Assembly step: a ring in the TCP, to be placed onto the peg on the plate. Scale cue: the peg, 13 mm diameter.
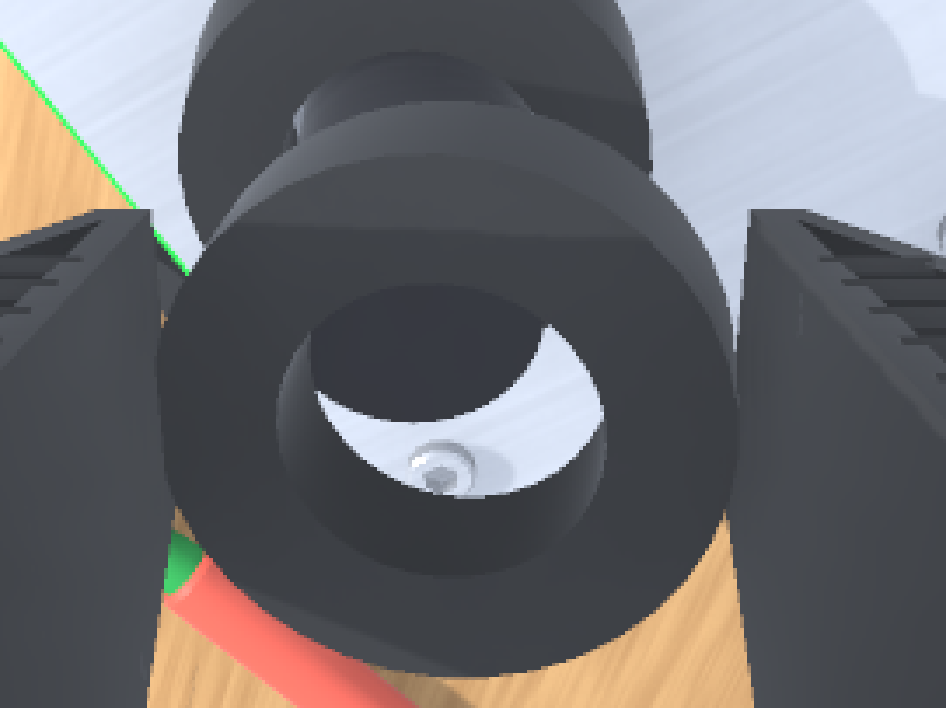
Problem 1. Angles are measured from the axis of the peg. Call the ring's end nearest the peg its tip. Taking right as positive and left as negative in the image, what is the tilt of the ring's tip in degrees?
7°
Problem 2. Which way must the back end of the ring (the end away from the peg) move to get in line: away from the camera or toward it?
Away from the camera
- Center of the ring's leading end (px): [460, 363]
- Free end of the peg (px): [411, 319]
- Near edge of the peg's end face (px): [411, 205]
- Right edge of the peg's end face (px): [544, 321]
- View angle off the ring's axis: 27°
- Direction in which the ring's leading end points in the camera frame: [0.12, -0.48, 0.87]
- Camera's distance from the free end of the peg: 8.5 cm
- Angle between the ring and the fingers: 8°
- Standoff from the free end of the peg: 3.1 mm
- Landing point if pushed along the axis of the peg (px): [459, 325]
